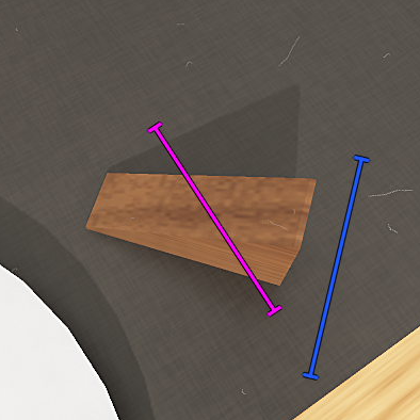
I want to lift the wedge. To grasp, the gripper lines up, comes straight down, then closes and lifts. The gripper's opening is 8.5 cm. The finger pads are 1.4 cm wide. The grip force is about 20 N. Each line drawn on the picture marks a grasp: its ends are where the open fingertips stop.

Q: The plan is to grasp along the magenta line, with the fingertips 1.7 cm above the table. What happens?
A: It slips out as the fingers close.
